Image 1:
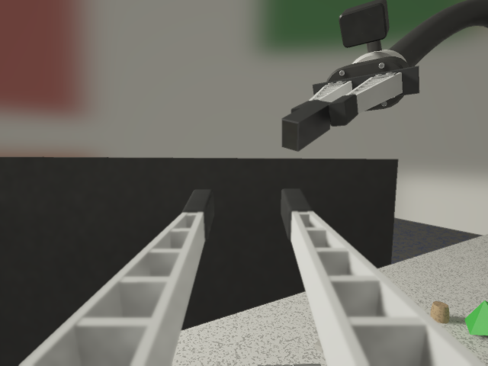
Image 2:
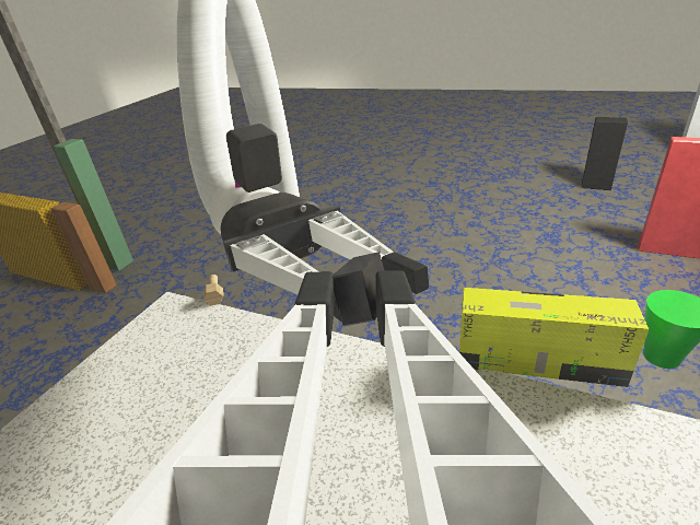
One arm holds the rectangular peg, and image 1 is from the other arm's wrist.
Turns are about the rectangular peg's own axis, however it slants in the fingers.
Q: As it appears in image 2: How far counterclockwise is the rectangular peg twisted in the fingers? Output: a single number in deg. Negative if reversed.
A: +13.9
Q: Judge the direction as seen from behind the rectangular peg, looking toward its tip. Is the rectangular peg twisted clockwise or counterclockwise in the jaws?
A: counterclockwise
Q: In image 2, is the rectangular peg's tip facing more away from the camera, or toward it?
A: away
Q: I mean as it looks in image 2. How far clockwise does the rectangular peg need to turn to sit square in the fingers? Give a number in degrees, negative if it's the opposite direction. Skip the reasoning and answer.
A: +13.9
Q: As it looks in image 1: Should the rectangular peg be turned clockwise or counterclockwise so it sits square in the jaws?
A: counterclockwise
